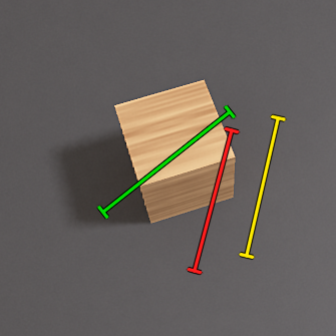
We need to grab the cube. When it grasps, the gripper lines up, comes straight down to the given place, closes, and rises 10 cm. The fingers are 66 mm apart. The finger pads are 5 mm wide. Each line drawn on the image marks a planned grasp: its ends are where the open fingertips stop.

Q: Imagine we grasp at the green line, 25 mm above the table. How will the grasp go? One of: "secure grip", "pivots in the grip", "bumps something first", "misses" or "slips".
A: secure grip
